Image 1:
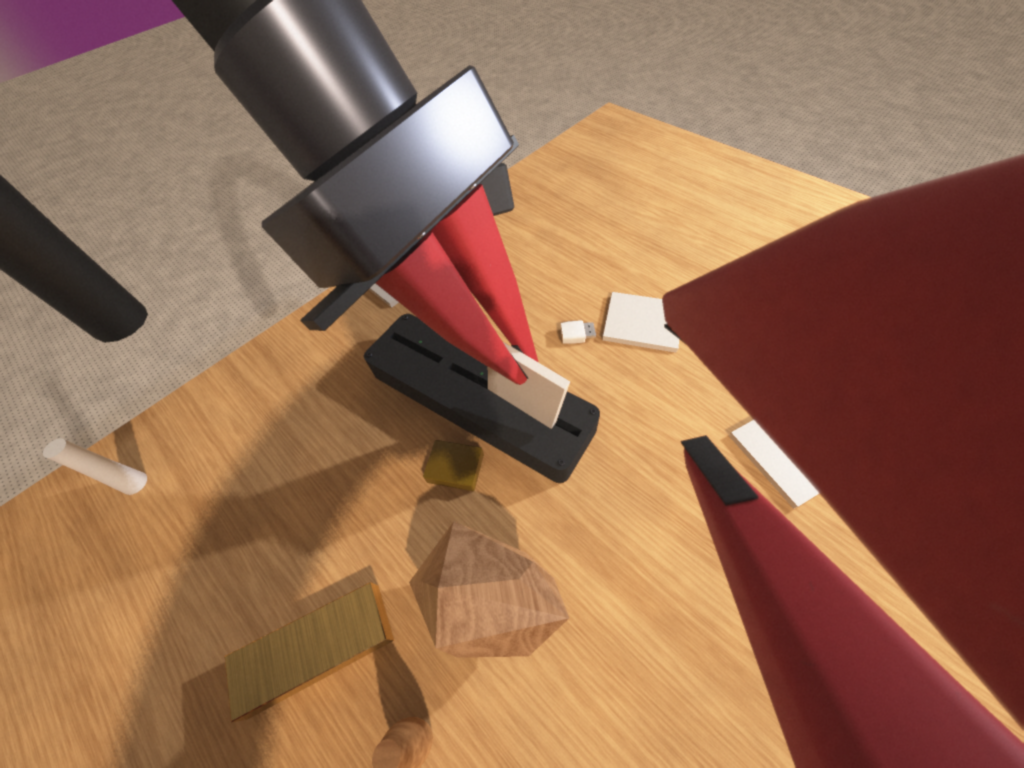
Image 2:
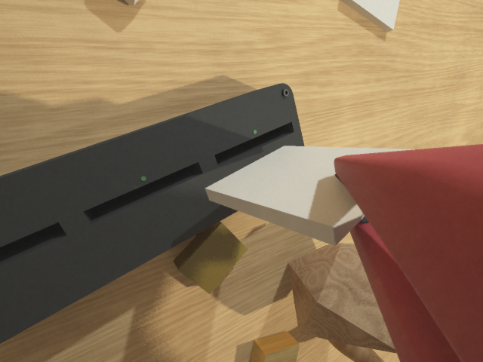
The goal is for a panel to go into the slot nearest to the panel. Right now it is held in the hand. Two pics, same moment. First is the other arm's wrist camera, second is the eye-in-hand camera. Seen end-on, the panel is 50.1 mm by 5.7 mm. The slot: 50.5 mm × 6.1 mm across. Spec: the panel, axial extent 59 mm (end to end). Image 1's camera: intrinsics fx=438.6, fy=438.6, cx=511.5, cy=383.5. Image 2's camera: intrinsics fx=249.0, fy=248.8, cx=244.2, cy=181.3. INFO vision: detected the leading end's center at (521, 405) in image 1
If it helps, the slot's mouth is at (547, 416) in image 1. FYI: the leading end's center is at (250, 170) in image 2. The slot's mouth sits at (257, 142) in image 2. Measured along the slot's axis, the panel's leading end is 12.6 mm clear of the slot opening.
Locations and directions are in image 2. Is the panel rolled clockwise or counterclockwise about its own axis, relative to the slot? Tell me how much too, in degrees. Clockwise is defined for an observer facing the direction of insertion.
1° clockwise

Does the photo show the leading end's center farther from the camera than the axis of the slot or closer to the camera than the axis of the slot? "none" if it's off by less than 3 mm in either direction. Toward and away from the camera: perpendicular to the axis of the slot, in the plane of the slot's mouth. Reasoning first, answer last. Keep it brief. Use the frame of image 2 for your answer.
Image 2: leading end at (250, 170), slot at (257, 142)
Image 1: leading end at (521, 405), slot at (547, 416)
Let g be the gap along the axis, d the offset away from image 2's camera, and s the offset downward in image 2
s ≈ 14.1 mm
In image 2 it looks -2.6 mm out along the axis: 0.54 g + 0.84 d - 0.08 s = -2.6
In image 1 it looks 7.2 mm out along the axis: 0.47 g - 0.76 d - 0.45 s = 7.2
Solving: g = 12.7 mm, d = -9.9 mm
Answer: Closer

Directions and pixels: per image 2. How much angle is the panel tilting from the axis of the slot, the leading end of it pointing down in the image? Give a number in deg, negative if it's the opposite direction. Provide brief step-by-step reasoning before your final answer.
Leading end at (250, 170)
30 mm back along its center line: (301, 177)
If it were straight, that would be at (292, 180)
The difference has a component of 3.6 px up in the image
At about 2.67 px/mm, that's 3.6 / 2.67 = 1.3 mm
Its tail end leans asin(1.3 / 30) = 2° that way, so its leading end points down in the image
Answer: 2

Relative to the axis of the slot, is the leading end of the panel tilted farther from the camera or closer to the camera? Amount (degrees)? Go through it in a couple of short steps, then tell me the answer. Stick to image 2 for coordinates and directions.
If it were straight, the panel would be seen about 32° from end-on
It's seen about 40° from end-on
Its tail end leans 40 - 32 = 8° farther from the camera, so its leading end points closer to the camera
Answer: 8° closer
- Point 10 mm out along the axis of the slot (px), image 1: (547, 409)
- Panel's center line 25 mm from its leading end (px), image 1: (523, 389)
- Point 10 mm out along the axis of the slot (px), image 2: (268, 143)
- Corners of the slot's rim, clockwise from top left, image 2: (214, 155), (291, 121), (294, 132), (218, 166)
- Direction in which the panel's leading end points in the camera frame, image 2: [-0.62, -0.13, 0.77]
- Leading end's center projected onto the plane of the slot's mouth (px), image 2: (237, 167)
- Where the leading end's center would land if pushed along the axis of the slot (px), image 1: (522, 414)
